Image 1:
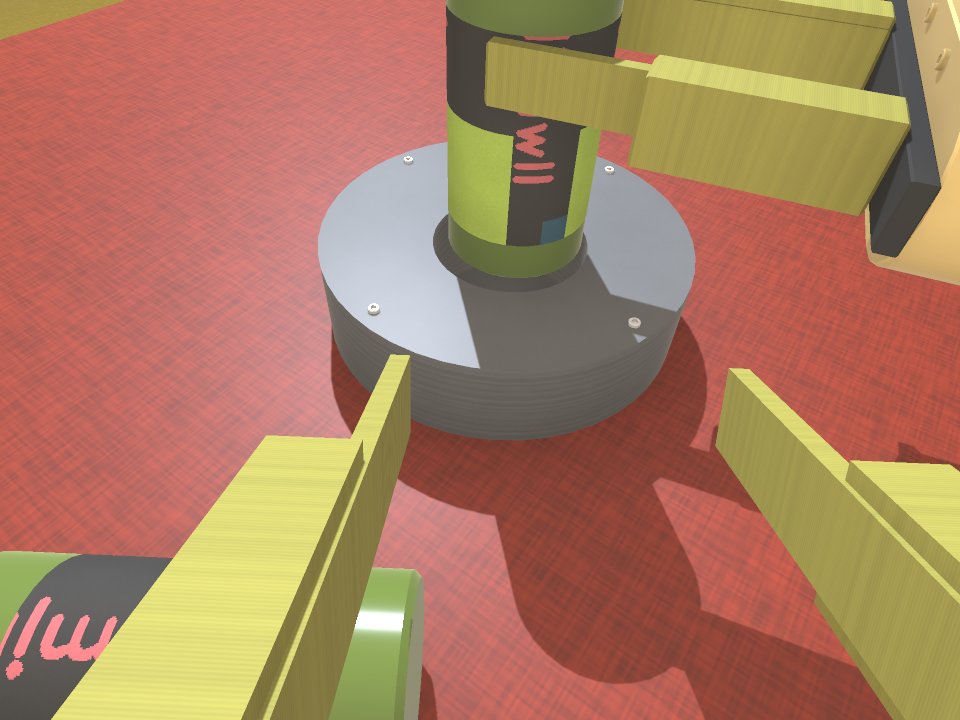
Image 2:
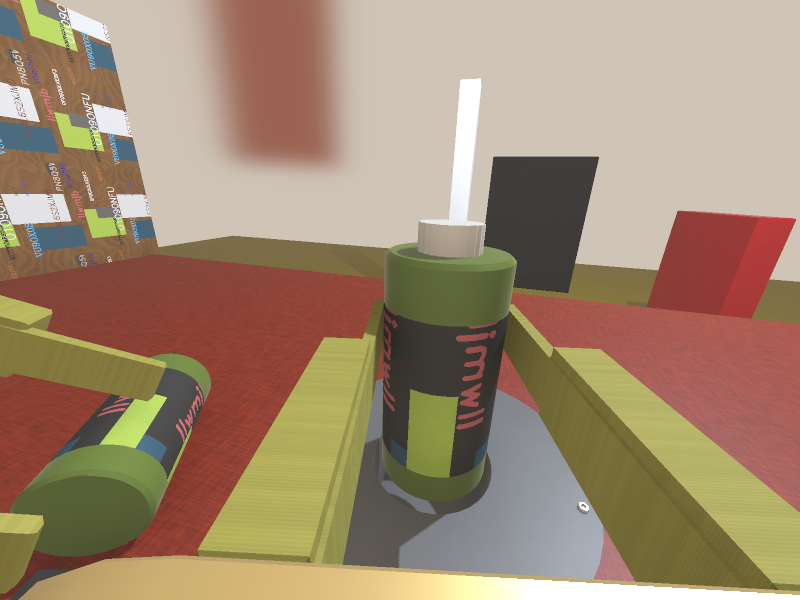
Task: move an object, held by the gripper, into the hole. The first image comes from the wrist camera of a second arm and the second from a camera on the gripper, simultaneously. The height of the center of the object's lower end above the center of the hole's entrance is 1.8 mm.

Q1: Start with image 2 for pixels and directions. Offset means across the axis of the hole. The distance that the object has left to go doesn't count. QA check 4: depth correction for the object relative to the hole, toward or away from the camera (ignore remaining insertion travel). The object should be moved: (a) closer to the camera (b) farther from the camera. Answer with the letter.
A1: b
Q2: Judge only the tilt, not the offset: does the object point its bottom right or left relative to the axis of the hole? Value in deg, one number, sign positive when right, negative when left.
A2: 0
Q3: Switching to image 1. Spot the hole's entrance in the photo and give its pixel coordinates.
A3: (510, 240)
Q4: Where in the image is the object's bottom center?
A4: (514, 238)
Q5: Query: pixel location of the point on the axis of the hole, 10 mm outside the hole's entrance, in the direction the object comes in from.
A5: (511, 220)
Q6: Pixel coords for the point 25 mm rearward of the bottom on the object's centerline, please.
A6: (518, 185)
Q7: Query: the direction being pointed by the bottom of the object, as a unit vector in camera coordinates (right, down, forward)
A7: [-0.02, 0.68, 0.74]
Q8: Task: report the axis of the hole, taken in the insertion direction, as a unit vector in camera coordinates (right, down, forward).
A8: [-0.02, 0.68, 0.74]
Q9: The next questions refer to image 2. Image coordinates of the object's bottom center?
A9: (431, 456)
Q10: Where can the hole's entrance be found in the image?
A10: (431, 456)
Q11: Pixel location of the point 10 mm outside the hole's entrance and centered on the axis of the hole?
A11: (432, 442)
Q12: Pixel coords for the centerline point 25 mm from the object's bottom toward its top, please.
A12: (435, 419)
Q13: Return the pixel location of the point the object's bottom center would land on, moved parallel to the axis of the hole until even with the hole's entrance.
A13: (431, 459)
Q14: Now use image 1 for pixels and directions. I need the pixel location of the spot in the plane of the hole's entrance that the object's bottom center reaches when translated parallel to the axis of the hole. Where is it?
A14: (514, 241)
